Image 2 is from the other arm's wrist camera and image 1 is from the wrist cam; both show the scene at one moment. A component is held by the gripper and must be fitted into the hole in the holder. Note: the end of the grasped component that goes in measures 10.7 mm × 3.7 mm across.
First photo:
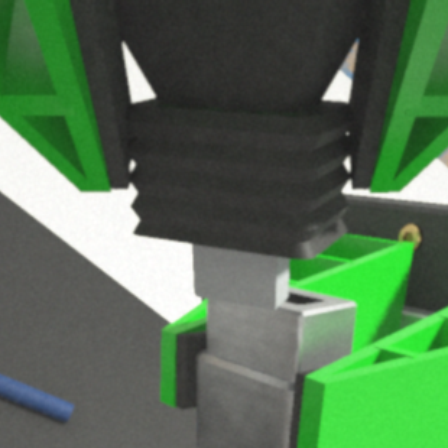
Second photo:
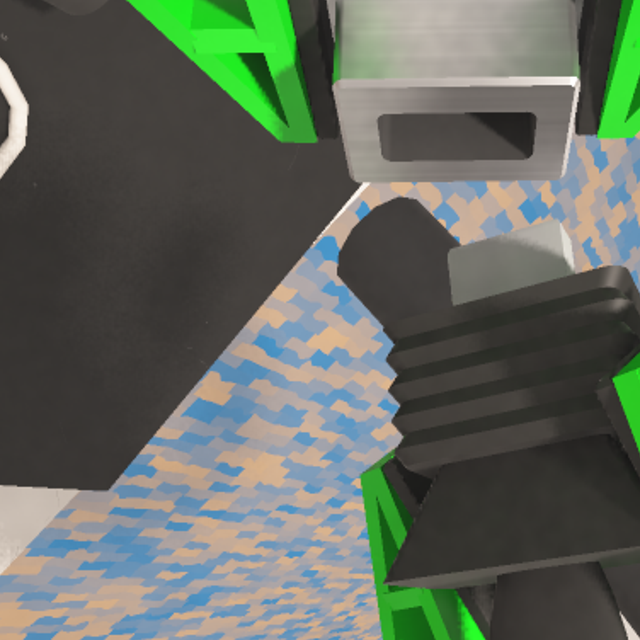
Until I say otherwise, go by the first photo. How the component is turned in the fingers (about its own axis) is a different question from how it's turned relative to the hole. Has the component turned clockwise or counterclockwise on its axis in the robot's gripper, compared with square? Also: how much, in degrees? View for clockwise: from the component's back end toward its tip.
Clockwise, 26°
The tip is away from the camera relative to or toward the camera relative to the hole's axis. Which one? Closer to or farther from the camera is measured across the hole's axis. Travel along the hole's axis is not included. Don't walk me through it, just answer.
Toward
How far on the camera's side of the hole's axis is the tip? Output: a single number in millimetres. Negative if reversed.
11
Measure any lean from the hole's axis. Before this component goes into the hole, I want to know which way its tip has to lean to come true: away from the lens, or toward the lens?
Toward the lens
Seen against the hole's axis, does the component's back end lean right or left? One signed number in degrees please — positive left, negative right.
1
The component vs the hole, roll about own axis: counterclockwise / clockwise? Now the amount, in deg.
Counterclockwise, 22°
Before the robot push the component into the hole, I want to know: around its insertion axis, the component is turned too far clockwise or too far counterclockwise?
Too far counterclockwise
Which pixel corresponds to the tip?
x=240, y=298
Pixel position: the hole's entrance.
x=280, y=295
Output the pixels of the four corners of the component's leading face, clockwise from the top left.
x=195, y=296, x=209, y=287, x=285, y=300, x=273, y=310
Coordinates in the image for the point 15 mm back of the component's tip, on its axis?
x=240, y=159
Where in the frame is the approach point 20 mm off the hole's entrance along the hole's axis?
x=289, y=124
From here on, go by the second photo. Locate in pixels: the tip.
x=508, y=242
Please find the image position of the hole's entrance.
x=457, y=137
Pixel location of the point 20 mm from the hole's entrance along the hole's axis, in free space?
x=460, y=370
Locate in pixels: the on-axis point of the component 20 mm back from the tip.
x=533, y=455
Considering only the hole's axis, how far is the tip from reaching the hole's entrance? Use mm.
2 mm
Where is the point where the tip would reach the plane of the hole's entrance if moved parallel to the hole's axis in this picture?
x=507, y=227
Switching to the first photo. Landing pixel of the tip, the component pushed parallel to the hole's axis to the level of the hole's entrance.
x=240, y=312
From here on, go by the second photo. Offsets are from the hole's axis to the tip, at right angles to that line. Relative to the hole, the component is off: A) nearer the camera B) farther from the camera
B
